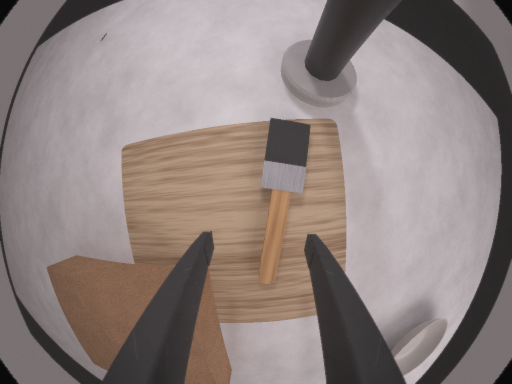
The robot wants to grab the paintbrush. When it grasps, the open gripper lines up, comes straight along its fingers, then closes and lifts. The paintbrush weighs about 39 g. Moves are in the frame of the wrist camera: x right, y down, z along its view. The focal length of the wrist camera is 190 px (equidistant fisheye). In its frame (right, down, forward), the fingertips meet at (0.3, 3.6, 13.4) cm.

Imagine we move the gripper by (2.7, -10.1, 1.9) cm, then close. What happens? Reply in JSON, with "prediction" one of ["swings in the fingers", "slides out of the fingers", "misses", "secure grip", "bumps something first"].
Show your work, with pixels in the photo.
Open fingertips: (250, 114) and (326, 119)
Their height above the table: 4.0 cm
Way in: clear.
Between the pads: nothing. They close 2.7 cm short of it.
Answer: {"prediction": "misses"}

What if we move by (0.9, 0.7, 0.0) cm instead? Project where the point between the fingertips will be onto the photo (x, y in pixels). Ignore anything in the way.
(271, 251)

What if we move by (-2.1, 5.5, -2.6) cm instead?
(229, 324)

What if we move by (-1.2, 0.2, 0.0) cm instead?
(243, 244)

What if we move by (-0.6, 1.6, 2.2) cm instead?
(252, 253)
